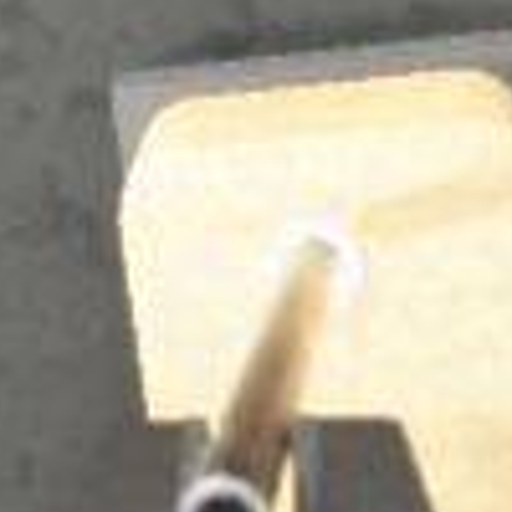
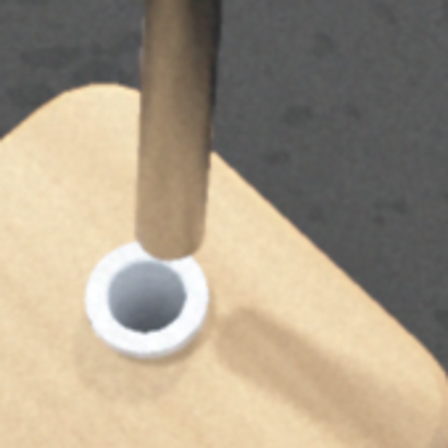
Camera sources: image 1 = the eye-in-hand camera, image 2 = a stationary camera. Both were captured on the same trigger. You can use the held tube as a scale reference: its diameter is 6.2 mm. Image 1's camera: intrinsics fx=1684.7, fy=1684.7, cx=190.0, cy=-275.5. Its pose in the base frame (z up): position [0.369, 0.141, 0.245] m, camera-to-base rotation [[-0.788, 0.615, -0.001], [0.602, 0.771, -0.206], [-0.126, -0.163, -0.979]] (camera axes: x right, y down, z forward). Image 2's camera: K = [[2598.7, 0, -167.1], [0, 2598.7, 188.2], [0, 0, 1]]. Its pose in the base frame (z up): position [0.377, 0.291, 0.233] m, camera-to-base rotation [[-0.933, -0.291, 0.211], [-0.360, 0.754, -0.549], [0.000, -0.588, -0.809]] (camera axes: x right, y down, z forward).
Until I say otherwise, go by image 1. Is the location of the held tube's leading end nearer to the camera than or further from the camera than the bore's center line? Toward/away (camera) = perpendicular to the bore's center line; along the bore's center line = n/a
nearer

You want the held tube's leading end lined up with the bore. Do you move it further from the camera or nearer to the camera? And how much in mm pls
3.5 mm further

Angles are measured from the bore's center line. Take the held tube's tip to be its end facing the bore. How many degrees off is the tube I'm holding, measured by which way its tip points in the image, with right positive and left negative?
4°

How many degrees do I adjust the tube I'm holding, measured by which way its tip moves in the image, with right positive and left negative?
-4°

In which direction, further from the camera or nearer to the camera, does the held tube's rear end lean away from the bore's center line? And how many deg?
10° nearer

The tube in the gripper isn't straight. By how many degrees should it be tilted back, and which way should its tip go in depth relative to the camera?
10°, tip toward the camera
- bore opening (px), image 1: (314, 267)
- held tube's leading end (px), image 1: (311, 267)
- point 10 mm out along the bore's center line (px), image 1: (312, 303)
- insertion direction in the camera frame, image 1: [0.09, -0.09, 0.99]
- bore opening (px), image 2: (146, 296)
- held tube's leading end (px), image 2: (169, 232)
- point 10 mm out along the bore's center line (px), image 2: (135, 249)
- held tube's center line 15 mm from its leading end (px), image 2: (175, 131)
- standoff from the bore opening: 8.7 mm
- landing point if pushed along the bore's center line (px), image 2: (177, 273)
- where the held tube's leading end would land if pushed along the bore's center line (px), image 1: (313, 238)
